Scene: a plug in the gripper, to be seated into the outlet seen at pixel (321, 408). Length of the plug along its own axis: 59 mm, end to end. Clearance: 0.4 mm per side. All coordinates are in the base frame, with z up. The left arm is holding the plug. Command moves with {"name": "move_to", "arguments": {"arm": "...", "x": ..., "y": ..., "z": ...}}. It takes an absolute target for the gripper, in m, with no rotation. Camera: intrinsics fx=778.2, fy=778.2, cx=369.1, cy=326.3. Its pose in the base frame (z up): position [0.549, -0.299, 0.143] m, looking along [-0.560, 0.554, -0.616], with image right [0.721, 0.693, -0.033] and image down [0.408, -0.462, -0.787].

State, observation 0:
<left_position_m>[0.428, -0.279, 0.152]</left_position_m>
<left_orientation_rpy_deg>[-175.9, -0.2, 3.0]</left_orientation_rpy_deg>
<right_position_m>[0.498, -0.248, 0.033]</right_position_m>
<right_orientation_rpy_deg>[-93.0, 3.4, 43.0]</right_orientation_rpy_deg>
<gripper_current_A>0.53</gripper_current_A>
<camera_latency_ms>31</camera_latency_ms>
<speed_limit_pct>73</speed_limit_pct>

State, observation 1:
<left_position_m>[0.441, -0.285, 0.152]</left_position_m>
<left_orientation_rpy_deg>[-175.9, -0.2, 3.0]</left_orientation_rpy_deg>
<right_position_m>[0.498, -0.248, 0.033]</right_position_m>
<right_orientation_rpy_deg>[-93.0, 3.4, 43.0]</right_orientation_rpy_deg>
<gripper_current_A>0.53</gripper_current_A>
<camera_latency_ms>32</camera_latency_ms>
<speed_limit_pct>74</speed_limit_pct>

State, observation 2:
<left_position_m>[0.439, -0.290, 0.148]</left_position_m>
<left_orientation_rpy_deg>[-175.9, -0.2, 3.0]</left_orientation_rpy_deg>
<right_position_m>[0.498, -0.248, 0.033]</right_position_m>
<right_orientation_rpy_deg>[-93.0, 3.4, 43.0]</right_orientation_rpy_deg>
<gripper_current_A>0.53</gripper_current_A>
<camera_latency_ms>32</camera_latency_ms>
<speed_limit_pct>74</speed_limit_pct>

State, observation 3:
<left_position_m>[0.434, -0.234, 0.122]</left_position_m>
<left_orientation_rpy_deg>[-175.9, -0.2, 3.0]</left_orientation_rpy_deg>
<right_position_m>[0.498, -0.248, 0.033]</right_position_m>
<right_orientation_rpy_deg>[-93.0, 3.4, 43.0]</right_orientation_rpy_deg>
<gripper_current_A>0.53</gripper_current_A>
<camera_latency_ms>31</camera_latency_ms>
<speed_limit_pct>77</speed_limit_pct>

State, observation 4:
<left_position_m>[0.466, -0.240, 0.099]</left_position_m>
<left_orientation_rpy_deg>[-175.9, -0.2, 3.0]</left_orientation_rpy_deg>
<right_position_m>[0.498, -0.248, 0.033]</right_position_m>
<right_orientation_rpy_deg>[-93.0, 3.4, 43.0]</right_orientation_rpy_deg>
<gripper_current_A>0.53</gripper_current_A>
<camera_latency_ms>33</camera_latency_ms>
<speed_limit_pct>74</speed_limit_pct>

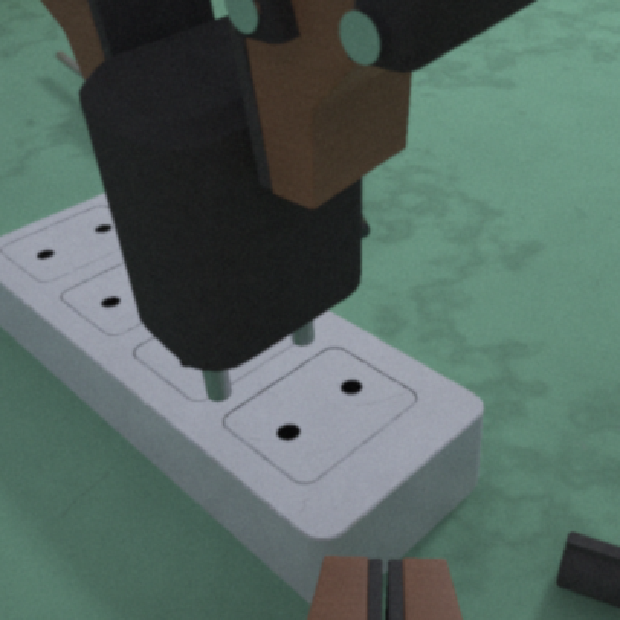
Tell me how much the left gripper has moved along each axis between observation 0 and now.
[0.038, 0.039, -0.053]
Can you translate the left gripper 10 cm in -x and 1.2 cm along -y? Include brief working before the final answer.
Now at [0.466, -0.240, 0.099]
Move by [-0.100, -0.012, 0.000]
x: 0.466 - 0.100 = 0.366
y: -0.240 - 0.012 = -0.252
z: 0.099 + 0.000 = 0.099
So: {"name": "move_to", "arguments": {"arm": "left", "x": 0.366, "y": -0.252, "z": 0.099}}
